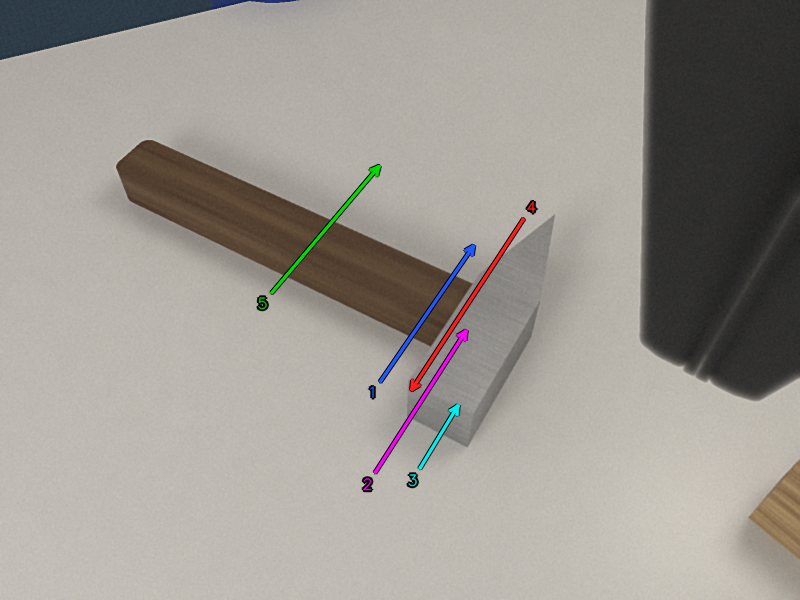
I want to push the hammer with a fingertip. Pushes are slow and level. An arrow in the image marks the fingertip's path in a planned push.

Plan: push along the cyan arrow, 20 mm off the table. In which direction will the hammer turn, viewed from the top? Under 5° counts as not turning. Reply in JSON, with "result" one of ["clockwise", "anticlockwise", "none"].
{"result": "none"}
